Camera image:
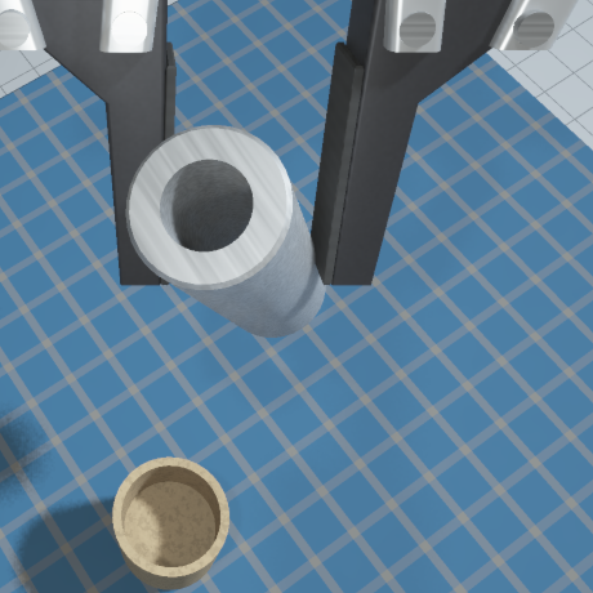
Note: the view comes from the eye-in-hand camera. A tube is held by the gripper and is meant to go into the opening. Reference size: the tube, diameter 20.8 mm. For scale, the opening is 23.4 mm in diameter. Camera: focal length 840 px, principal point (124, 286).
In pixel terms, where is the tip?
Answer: (271, 285)
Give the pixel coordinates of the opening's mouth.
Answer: (170, 515)
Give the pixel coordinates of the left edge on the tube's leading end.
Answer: (220, 288)
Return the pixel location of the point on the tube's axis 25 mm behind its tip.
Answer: (254, 264)
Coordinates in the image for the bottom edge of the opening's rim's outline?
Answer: (172, 567)
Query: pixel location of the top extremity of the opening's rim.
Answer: (169, 465)
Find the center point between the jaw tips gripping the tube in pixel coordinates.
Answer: (241, 266)
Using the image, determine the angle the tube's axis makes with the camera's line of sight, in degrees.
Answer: 11
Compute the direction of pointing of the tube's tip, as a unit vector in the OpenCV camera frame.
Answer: [0.29, 0.14, 0.95]
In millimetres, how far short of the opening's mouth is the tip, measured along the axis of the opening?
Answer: Unclear when looking along the axis: about 35 to 57 mm. A look from the side would settle it.
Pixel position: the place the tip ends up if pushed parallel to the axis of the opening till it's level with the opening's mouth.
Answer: (247, 366)
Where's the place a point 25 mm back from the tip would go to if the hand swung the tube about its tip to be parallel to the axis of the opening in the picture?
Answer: (289, 225)
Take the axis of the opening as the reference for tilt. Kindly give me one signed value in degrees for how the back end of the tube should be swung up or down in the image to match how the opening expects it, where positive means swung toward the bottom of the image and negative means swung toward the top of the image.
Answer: -15°
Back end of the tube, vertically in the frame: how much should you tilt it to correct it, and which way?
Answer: 15°, up
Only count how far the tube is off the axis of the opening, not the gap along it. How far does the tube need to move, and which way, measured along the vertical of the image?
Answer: 36.6 mm toward the bottom
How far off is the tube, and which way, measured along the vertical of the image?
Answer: 36.6 mm toward the top
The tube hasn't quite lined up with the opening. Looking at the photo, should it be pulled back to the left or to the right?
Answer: It should be pulled back to the left.
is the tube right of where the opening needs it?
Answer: yes
